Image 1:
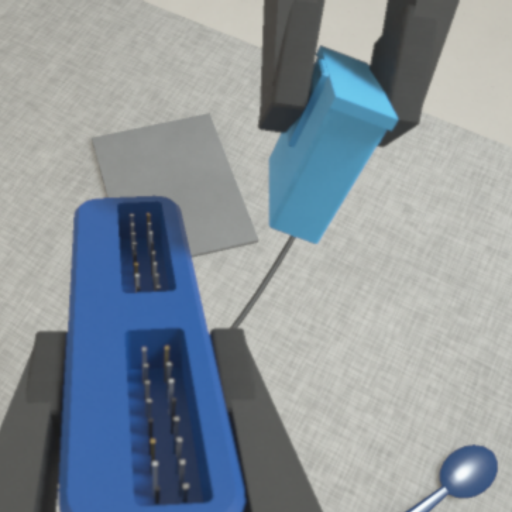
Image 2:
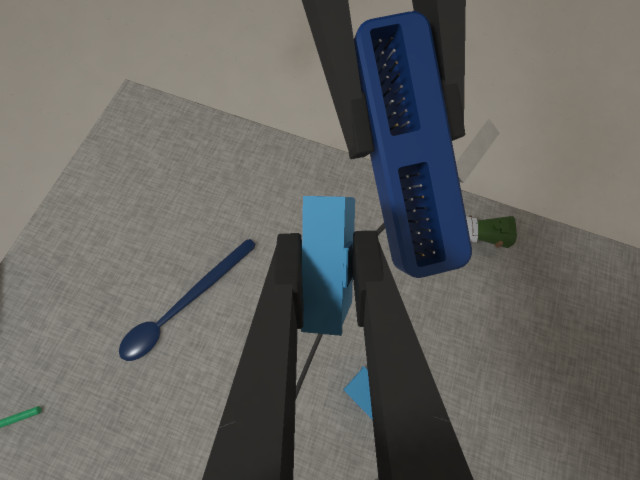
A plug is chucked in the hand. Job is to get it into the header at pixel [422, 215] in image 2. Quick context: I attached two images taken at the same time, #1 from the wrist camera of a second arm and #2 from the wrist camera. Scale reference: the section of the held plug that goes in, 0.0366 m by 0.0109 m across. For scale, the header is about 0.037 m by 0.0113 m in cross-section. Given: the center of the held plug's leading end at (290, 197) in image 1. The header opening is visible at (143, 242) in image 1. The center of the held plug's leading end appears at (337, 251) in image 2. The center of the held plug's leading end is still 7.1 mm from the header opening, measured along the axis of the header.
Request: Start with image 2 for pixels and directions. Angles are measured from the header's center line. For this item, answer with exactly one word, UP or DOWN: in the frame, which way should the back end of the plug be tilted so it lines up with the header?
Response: UP
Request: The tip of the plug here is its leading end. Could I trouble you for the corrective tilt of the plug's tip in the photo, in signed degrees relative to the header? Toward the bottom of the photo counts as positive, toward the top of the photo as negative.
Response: +2.9°
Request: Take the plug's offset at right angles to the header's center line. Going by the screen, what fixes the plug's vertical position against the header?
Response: Bring it higher
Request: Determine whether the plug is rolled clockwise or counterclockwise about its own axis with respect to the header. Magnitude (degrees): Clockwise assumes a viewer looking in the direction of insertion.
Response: Clockwise, 14.0°
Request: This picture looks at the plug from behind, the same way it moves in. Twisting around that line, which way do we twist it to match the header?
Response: Counterclockwise.
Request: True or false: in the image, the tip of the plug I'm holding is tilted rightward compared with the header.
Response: True
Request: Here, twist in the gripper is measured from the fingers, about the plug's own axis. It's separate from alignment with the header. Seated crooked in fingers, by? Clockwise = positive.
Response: +3.3°
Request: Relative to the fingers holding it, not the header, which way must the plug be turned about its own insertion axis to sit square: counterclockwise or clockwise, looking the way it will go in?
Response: Counterclockwise
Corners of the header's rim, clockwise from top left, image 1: (116, 203), (161, 201), (177, 291), (122, 293)
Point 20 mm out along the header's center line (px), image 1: (143, 158)
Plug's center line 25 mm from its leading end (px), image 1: (348, 87)
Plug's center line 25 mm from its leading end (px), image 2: (323, 265)
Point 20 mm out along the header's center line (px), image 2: (445, 216)
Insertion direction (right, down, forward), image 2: [-0.09, -0.08, 0.99]
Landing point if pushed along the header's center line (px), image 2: (335, 248)
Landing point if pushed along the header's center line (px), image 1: (285, 225)
